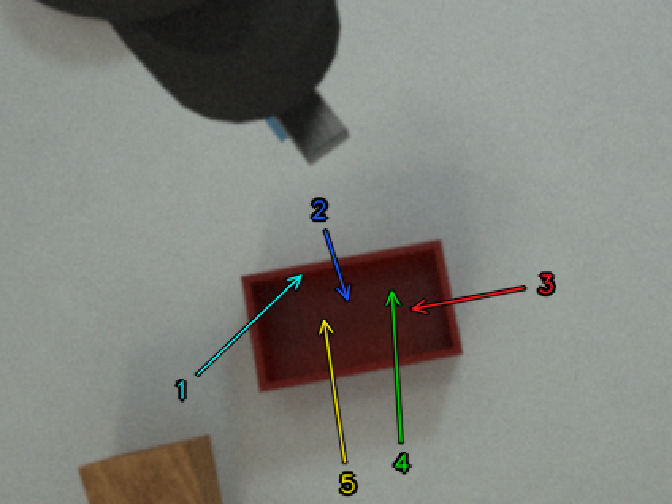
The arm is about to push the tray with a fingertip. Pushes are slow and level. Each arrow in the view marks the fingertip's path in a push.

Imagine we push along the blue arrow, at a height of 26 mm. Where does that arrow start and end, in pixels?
From [325, 230] to [347, 299]

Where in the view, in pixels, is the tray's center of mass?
[354, 317]

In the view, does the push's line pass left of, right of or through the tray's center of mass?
Through it

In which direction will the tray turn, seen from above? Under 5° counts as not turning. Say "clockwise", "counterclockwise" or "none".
none
